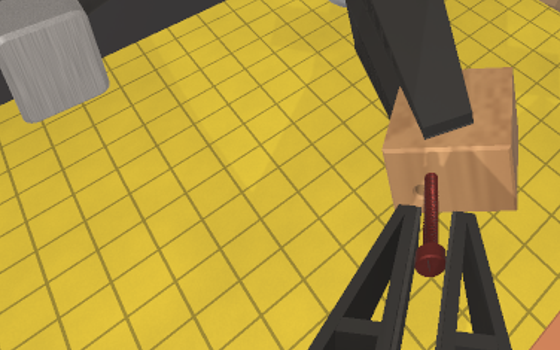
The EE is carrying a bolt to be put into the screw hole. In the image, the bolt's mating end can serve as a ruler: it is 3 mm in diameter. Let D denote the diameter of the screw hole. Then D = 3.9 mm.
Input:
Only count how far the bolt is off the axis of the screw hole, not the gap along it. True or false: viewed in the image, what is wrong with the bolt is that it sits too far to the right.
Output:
True

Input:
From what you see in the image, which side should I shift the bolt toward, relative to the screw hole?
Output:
The left

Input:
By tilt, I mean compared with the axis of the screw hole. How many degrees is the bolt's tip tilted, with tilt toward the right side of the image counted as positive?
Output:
-7°

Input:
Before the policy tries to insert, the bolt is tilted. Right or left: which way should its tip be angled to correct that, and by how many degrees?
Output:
Right, 7 degrees

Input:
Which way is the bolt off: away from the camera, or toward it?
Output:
toward

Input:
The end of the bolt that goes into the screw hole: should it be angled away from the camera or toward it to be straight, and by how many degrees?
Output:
Toward the camera, 3°
